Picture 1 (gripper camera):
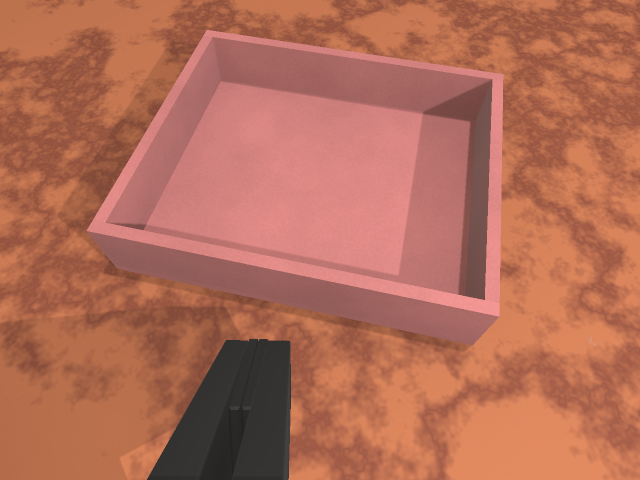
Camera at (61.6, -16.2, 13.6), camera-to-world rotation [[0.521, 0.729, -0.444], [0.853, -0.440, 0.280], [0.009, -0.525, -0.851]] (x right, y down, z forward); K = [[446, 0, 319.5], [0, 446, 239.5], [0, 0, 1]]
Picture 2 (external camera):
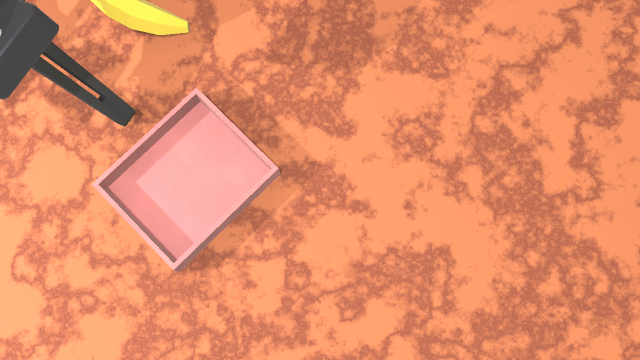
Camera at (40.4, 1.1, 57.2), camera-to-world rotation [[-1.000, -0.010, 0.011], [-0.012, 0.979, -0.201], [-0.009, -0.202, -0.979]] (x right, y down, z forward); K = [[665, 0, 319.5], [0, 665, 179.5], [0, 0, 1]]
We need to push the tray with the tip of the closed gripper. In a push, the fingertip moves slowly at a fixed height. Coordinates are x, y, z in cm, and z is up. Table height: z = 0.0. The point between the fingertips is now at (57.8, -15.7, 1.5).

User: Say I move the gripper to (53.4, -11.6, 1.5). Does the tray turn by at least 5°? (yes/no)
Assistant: no

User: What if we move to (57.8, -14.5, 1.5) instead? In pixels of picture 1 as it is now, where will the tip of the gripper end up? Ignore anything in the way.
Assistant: (298, 344)

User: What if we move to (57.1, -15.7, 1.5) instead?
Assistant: (246, 344)

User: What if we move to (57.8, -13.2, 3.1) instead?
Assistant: (340, 297)
